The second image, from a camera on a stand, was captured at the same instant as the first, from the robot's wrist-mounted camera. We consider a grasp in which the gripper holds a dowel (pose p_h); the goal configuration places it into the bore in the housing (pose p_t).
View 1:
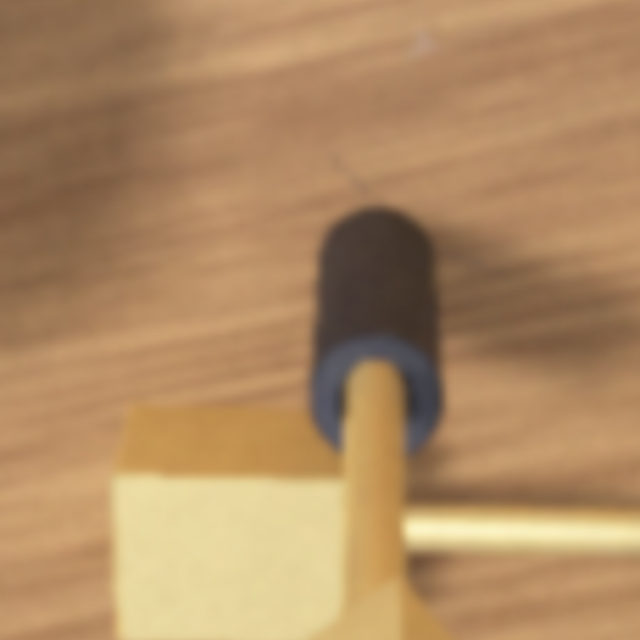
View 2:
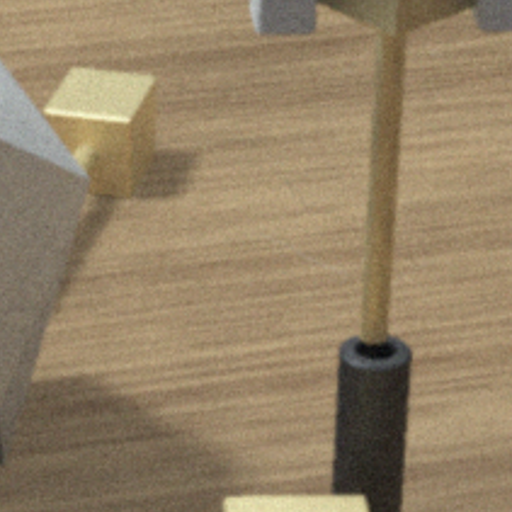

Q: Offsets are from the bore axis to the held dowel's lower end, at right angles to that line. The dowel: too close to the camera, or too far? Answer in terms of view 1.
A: Too close
